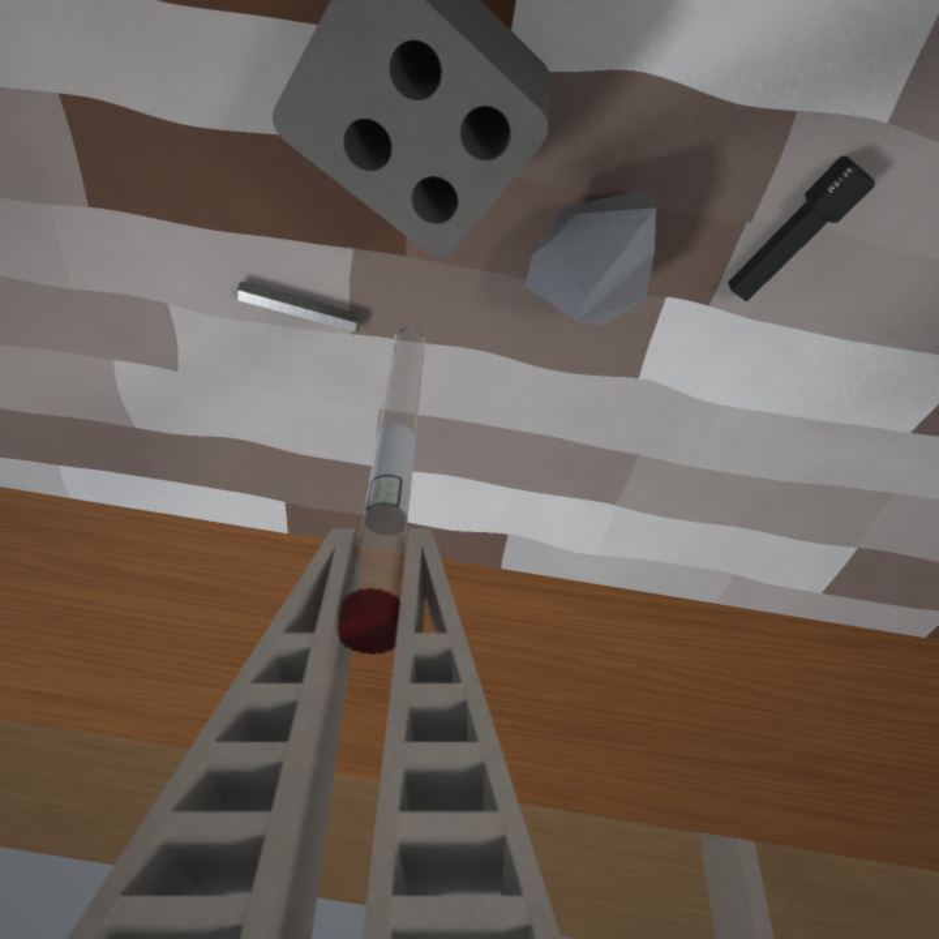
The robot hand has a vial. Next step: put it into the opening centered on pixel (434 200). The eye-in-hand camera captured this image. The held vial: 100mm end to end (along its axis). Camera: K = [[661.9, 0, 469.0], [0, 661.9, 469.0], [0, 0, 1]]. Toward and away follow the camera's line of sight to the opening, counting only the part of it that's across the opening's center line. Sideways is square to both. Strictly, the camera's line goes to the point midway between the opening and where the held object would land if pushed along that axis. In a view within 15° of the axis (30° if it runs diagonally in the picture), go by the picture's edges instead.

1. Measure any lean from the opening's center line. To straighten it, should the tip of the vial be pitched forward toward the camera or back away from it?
The tip should be pitched forward toward the camera.
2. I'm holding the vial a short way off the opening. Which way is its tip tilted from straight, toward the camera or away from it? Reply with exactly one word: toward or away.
away
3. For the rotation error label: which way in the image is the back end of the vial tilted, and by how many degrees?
Right, 4.8°
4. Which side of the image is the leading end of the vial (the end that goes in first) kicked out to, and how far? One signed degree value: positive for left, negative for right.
4.8°
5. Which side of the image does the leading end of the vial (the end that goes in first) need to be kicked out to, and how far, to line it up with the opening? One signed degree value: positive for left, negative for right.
-4.8°
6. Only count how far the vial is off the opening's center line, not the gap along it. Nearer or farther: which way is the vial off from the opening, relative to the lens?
Farther
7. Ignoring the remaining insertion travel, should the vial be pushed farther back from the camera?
No.
